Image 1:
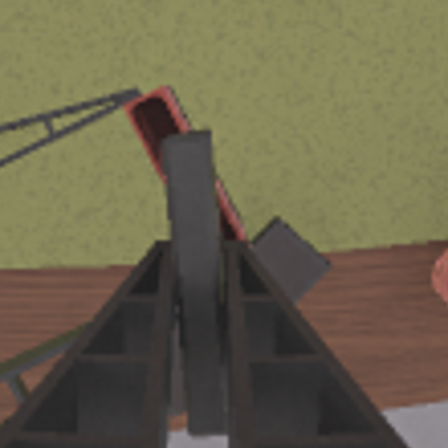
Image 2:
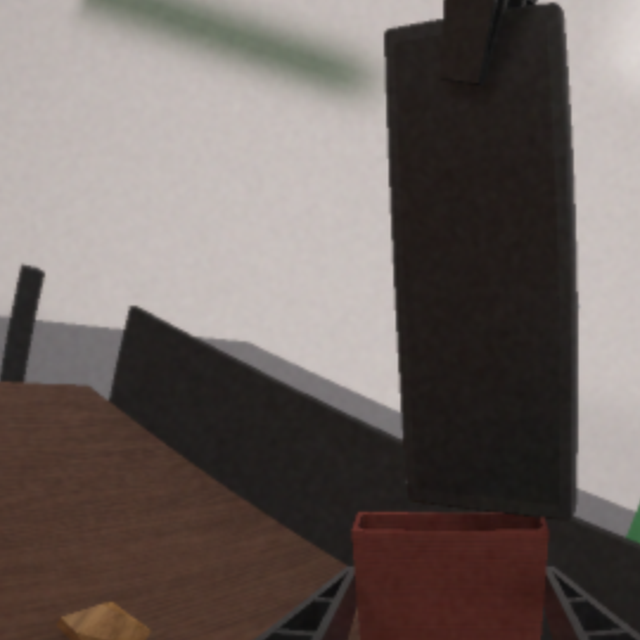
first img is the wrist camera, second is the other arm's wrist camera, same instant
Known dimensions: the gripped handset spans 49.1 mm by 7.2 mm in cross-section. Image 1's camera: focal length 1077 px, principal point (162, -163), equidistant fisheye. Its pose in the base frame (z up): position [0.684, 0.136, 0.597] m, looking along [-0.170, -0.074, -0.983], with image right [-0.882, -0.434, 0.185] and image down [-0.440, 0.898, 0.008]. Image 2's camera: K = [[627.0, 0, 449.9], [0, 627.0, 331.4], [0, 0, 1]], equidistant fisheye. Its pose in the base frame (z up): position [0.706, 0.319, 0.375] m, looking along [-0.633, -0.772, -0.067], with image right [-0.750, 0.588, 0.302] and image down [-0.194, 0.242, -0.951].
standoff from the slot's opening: 4.3 mm
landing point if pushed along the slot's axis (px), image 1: (206, 214)
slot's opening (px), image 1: (186, 180)
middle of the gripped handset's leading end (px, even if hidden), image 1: (206, 216)
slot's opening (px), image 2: (450, 522)
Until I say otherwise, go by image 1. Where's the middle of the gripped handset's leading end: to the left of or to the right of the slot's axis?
right
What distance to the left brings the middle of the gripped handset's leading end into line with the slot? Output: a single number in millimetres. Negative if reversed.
5.5
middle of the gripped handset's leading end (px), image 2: (489, 508)
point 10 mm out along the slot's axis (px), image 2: (450, 490)
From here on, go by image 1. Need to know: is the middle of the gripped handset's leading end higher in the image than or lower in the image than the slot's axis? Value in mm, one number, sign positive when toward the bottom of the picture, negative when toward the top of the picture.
9.6
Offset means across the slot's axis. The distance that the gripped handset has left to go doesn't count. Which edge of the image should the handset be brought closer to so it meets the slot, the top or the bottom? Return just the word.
top
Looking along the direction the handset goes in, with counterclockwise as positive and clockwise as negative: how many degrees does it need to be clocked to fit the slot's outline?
22°
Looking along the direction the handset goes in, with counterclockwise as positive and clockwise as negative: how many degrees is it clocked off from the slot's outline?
-22°
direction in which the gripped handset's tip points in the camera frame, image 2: [0.04, 0.99, 0.16]
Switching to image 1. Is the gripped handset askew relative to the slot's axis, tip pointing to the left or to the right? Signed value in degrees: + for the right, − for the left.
1
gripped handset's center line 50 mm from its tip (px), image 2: (484, 334)
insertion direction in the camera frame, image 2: [0.00, 0.99, 0.16]
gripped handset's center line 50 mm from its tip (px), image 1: (204, 234)
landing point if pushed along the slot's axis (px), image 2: (489, 521)
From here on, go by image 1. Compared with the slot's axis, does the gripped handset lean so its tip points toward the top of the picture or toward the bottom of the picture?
down
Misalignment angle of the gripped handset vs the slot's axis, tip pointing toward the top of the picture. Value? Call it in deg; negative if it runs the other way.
-2
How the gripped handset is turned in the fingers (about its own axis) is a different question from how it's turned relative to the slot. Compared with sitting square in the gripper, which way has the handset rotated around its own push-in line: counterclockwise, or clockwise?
It has rotated counterclockwise, by 6 degrees.
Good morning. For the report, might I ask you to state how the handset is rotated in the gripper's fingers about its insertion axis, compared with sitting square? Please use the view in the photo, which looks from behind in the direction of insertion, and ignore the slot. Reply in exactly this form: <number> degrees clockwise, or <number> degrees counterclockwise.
6 degrees counterclockwise
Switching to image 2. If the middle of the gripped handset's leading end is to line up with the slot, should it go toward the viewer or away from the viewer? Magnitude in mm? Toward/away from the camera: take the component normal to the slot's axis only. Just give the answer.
toward, 0.8 mm
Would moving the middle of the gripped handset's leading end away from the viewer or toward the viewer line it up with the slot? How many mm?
toward, 0.8 mm
